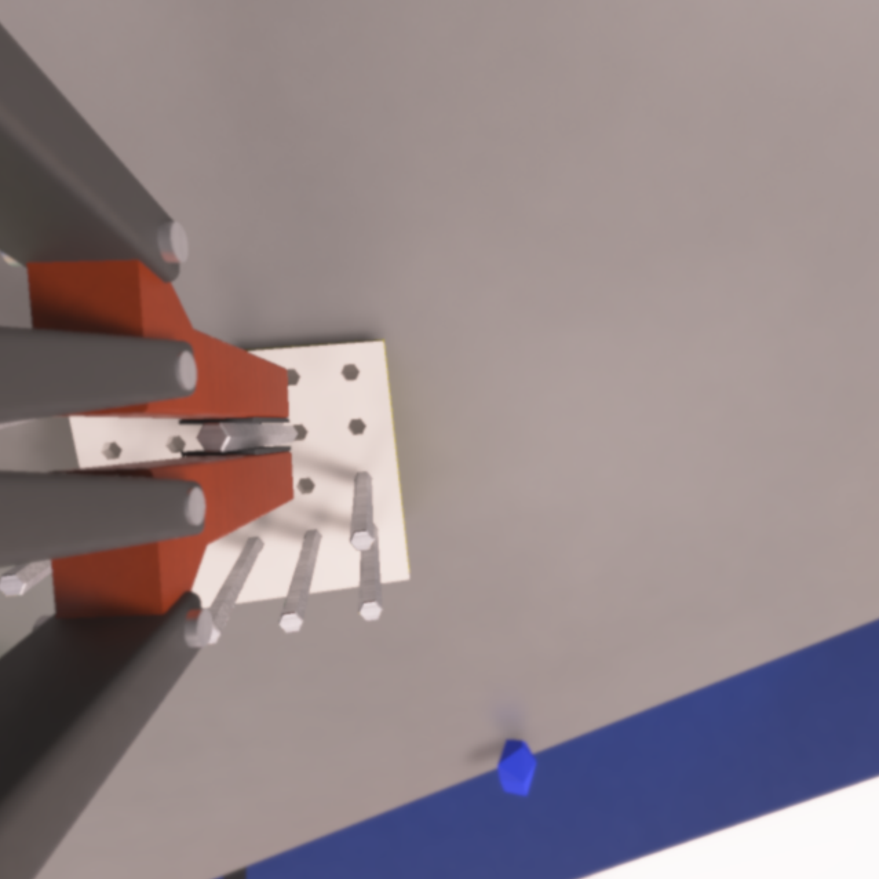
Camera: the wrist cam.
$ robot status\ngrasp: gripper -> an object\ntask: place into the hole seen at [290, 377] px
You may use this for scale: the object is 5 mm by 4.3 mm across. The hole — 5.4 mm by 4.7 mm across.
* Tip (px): [287, 433]
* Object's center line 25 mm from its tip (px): [267, 434]
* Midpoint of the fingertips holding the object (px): [258, 435]
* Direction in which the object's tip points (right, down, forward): [-0.15, -0.07, 0.99]
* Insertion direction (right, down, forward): [-0.20, -0.20, 0.96]
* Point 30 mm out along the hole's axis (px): [276, 385]
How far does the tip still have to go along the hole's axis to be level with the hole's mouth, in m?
Hard to tell from nearly end-on: about 0.0150 to 0.0360 m. A side view would help.
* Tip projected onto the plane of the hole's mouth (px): [296, 422]
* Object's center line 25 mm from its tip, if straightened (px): [274, 450]
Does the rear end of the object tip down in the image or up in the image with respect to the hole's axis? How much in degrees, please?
Up, 8°
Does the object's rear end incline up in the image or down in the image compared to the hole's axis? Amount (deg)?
Up, 8°
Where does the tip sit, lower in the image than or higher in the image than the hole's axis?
Lower
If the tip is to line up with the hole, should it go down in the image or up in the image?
Up
